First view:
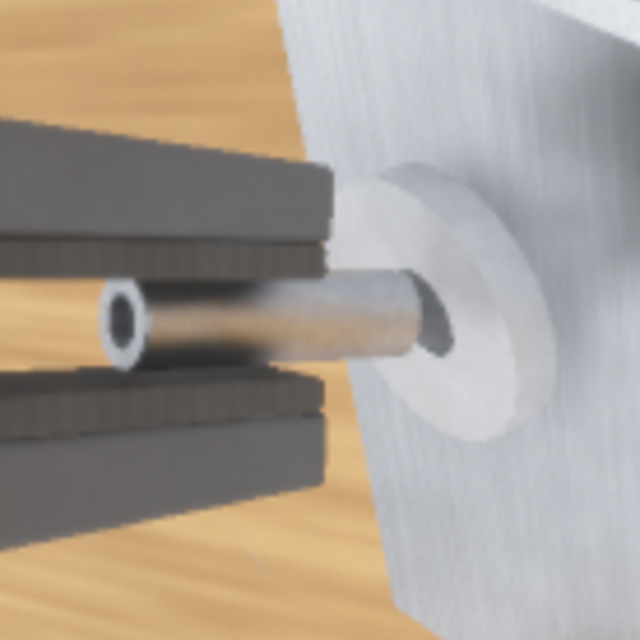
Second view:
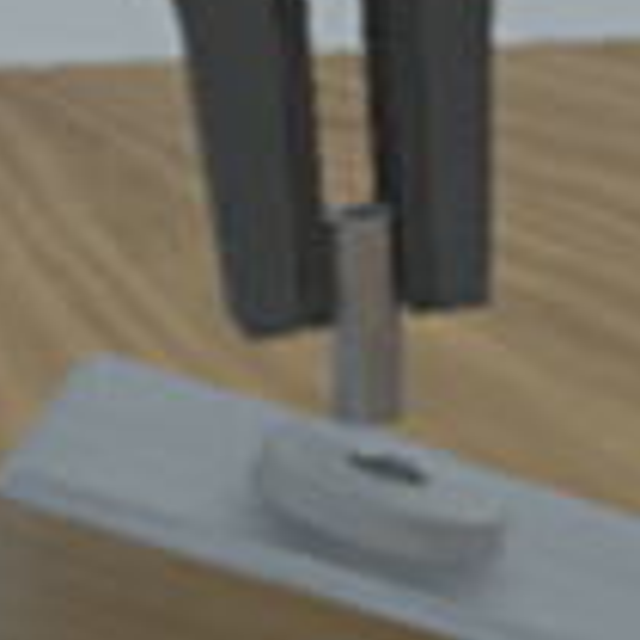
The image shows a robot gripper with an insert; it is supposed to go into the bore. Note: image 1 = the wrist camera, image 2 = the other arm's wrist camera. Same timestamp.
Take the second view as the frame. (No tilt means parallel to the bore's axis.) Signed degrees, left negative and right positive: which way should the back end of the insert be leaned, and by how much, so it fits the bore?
+20°
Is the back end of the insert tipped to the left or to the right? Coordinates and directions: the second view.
left
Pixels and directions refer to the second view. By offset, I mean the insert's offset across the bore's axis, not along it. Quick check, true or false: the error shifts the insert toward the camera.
False
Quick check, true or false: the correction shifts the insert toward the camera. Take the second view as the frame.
True
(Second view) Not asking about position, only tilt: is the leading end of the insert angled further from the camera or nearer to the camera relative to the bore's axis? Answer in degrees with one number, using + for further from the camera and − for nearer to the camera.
7
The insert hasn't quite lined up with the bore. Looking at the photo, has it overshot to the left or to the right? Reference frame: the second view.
It has overshot to the left.
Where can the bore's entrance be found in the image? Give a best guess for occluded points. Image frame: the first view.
(419, 313)
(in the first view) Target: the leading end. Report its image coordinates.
(394, 313)
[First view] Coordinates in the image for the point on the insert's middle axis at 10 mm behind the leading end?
(242, 317)
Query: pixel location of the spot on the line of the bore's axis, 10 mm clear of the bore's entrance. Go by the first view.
(284, 370)
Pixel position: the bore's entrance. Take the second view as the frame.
(388, 467)
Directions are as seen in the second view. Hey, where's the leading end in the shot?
(371, 414)
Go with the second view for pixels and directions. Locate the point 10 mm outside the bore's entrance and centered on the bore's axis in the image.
(424, 349)
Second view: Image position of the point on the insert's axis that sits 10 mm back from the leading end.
(362, 294)
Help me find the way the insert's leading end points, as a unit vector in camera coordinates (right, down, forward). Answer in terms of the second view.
[0.07, 0.99, 0.15]
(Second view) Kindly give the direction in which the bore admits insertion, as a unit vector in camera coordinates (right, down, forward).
[-0.29, 0.96, 0.07]
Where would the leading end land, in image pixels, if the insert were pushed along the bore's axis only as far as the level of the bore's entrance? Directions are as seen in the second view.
(360, 451)
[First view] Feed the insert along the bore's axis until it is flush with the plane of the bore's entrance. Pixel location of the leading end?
(435, 297)
